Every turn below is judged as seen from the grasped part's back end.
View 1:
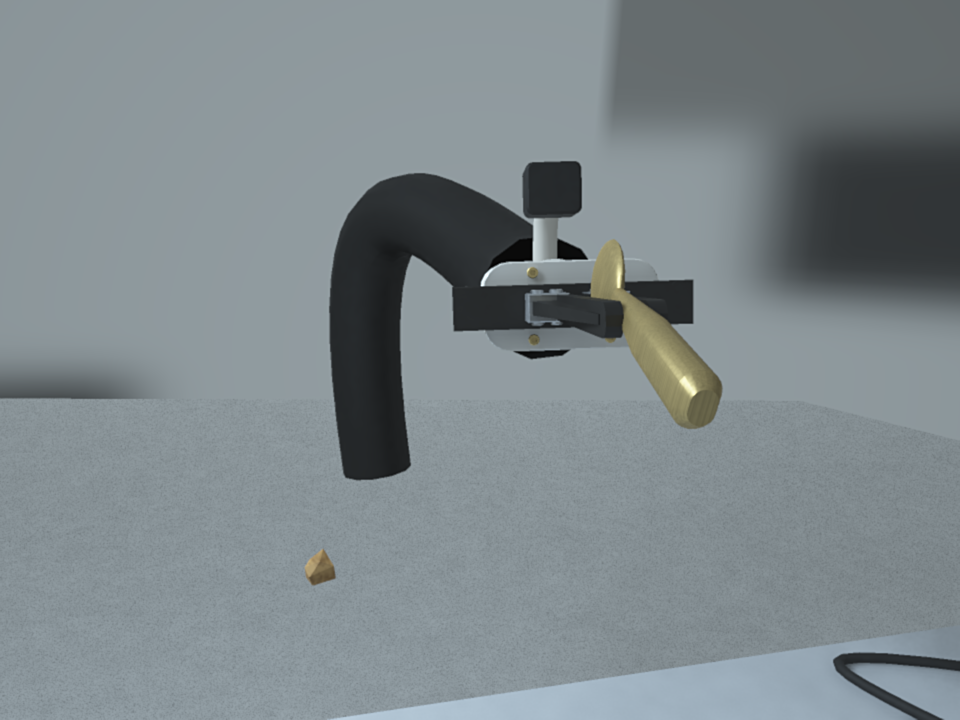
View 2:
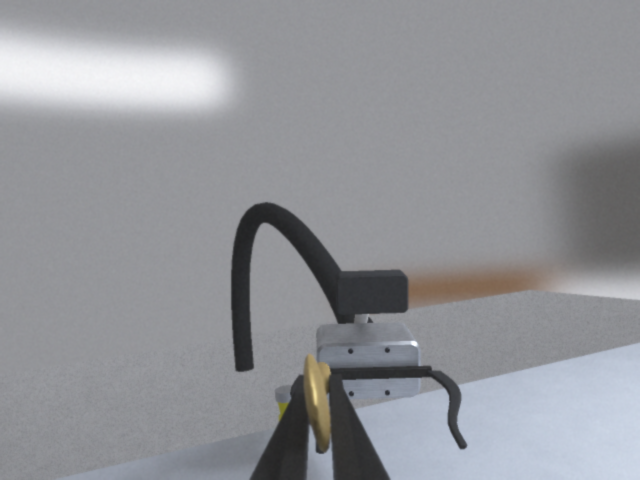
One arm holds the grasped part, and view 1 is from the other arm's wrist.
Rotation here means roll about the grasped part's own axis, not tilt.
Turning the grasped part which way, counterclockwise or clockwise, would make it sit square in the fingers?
clockwise

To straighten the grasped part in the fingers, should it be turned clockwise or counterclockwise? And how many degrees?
clockwise, 11 degrees
